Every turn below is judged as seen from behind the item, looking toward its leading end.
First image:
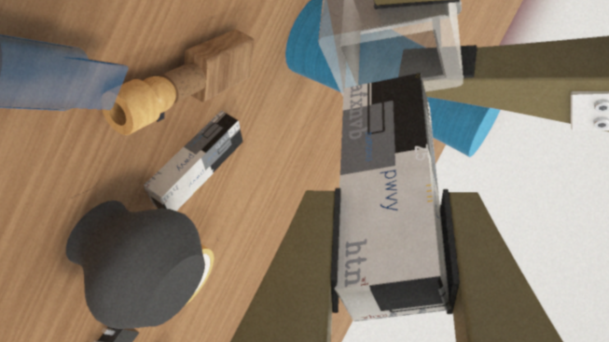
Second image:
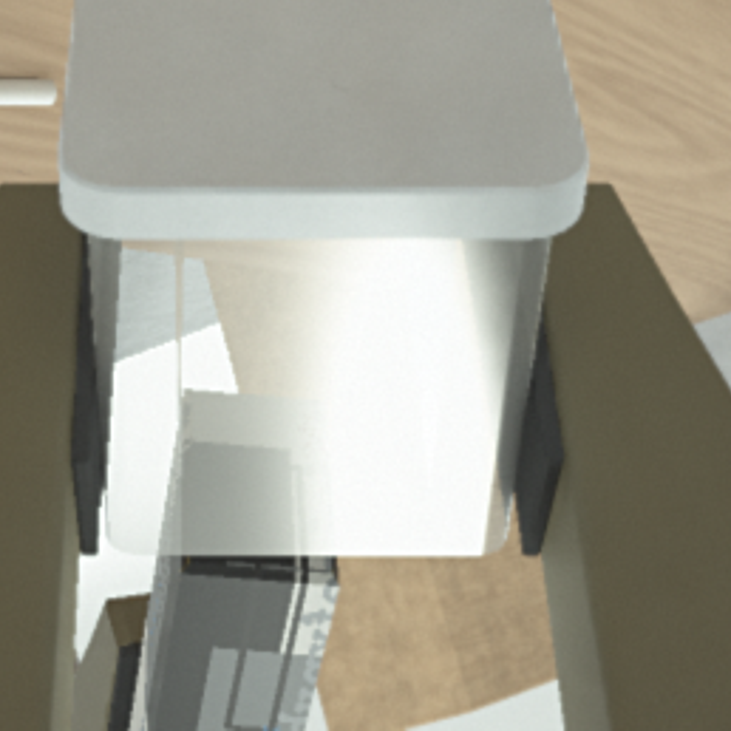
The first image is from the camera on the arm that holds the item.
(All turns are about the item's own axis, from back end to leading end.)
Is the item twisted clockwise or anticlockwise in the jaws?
Anticlockwise
